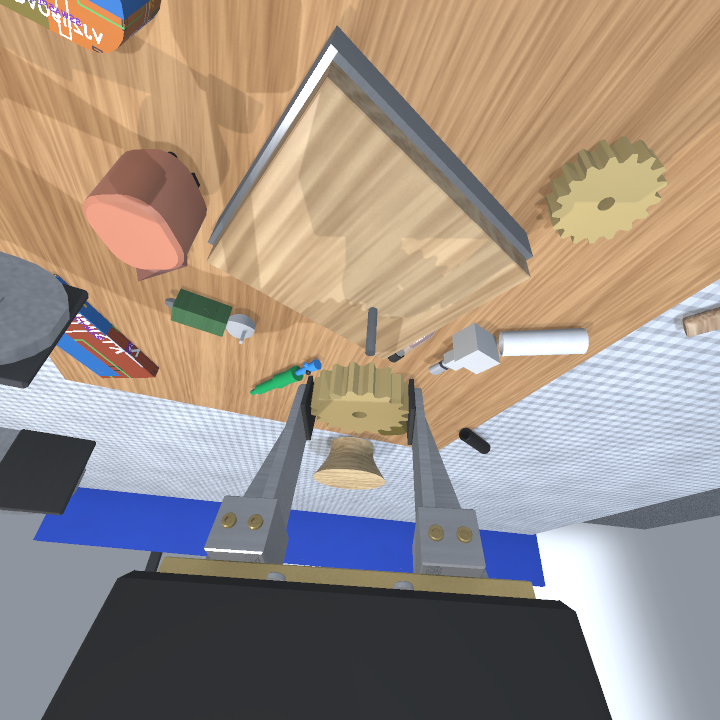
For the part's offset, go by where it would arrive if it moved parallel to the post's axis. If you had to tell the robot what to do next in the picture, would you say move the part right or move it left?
I'd say move it right.
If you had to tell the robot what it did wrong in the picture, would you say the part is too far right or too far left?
I'd say it's too far left.
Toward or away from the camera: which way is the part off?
Toward the camera
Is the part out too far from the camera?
No
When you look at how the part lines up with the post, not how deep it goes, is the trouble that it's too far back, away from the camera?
No
